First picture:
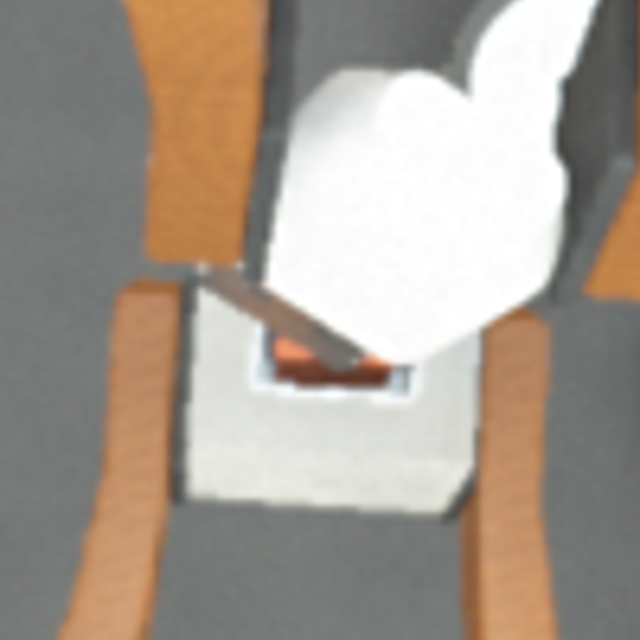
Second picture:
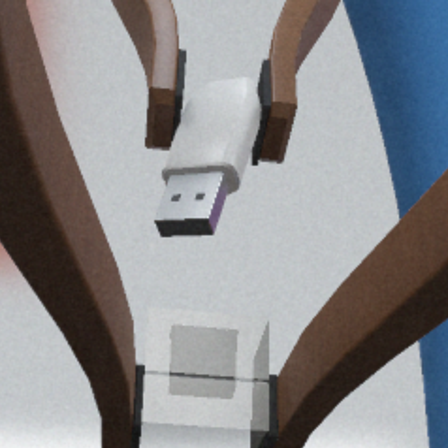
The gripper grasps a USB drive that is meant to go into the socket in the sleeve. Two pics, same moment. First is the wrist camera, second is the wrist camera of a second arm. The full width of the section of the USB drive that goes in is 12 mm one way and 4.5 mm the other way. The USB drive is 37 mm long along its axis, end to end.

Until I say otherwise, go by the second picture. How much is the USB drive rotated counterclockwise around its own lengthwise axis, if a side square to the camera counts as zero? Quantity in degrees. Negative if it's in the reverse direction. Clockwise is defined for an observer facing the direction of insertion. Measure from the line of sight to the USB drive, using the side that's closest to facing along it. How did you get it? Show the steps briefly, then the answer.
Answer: Across its tip, its midline runs from (156, 229) to (211, 227)
Square to the camera, that would run from (155, 217) to (211, 240)
So it's rolled about 32° clockwise
Final answer: -32

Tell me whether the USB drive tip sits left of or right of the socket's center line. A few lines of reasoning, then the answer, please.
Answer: Tip at (183, 228), socket at (203, 335)
Gap along the axis ≈ 22.9 mm
Pushed straight in, it lands at (179, 328)
Its miss has a component of 24.6 px left
Scale that way ≈ 5.15 px/mm
Offset = 24.6 / 5.15 = 4.8 mm
Final answer: left

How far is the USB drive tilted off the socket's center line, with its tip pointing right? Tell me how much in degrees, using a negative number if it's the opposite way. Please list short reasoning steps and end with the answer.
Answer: Tip at (183, 228)
30 mm back along its center line: (222, 115)
If it were straight, that would be at (188, 110)
The difference has a component of 34.3 px right
At about 4.71 px/mm, that's 34.3 / 4.71 = 7.3 mm
Its back end leans asin(7.3 / 30) = 14° that way, so its tip points left
Final answer: -14

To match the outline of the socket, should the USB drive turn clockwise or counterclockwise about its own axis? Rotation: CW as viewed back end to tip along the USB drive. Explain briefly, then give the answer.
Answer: Across its tip, its midline runs from (156, 229) to (211, 227)
Matched to the socket, that would run from (154, 220) to (211, 237)
So it's rolled about 25° clockwise
Final answer: counterclockwise

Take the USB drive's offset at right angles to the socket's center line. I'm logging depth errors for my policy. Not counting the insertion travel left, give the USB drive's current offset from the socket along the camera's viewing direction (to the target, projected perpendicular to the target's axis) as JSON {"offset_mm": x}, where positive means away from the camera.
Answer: {"offset_mm": -2.1}

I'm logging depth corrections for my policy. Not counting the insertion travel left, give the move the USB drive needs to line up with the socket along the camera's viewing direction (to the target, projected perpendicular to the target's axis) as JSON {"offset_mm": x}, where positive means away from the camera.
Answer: {"offset_mm": 2.1}

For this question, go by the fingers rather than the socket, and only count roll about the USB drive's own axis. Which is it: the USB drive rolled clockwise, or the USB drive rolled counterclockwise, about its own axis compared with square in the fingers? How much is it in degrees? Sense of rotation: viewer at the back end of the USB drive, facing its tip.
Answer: clockwise, 24 deg
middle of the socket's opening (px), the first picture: (336, 360)
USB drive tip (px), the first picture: (283, 303)
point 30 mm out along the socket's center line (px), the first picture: (363, 257)
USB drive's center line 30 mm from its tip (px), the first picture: (428, 188)
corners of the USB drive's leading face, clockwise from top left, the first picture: (224, 231), (370, 321), (341, 375), (194, 285)
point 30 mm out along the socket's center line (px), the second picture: (207, 208)
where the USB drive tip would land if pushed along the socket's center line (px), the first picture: (272, 377)

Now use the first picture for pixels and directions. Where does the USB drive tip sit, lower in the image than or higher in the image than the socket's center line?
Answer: lower

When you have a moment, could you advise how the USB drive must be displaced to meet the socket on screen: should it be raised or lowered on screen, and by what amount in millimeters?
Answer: Raised, 1.4 mm

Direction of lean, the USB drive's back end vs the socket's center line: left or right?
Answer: right

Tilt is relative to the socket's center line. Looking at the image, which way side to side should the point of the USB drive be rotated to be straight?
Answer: Right
